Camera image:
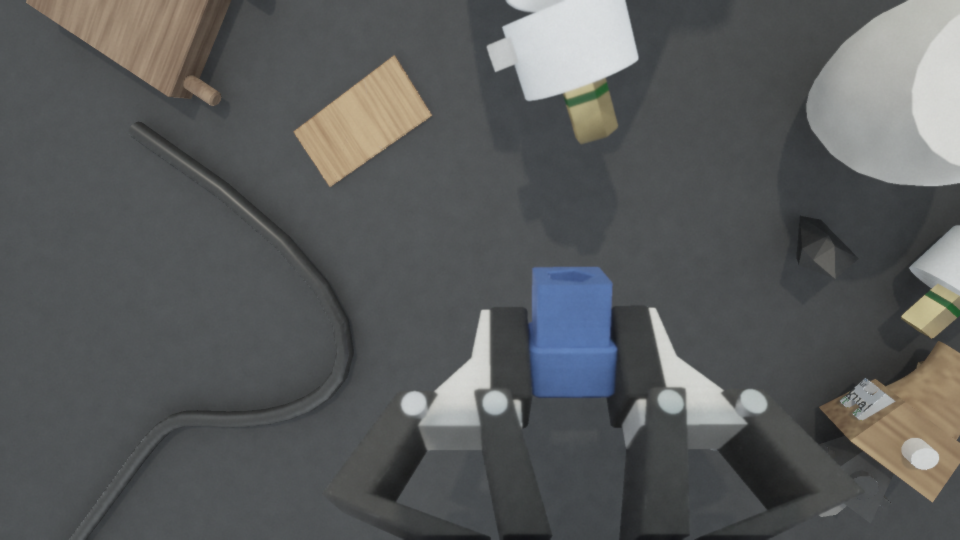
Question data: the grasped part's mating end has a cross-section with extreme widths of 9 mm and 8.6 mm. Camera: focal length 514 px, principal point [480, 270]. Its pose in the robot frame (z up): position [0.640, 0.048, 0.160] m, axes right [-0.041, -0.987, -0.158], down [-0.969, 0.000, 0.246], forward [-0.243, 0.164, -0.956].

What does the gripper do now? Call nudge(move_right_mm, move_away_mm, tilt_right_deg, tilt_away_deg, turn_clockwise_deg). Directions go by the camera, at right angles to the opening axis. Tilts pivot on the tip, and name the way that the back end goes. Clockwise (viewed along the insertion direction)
nudge(-4.4, -8.5, 17, 13, -3)
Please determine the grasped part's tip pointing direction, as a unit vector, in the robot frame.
[-0.94, -0.28, -0.21]
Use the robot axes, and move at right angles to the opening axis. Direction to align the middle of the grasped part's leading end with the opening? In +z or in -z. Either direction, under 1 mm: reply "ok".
+z
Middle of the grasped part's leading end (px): [596, 135]
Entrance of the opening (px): [570, 275]
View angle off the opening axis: 75.0°
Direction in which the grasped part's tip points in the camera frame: [0.35, 0.85, 0.38]
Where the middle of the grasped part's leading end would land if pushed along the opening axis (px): [591, 266]
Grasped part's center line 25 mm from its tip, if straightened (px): [601, 4]
